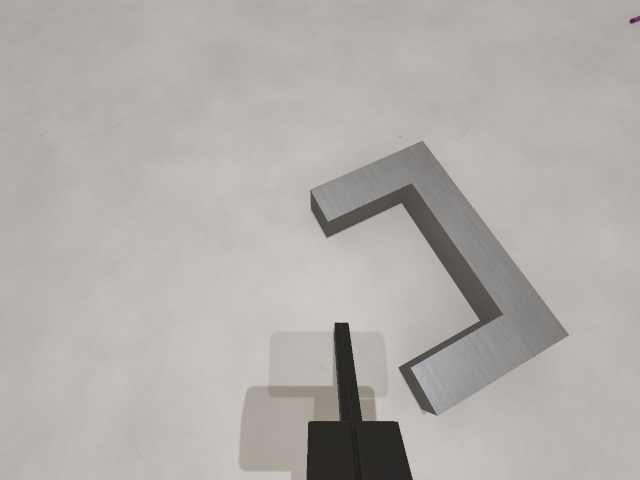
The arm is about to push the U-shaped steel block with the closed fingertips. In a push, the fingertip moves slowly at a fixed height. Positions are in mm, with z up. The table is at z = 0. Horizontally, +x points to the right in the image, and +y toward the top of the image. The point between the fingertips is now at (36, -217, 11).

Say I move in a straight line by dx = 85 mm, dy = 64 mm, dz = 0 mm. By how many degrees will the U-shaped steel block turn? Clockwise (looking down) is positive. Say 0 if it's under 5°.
0
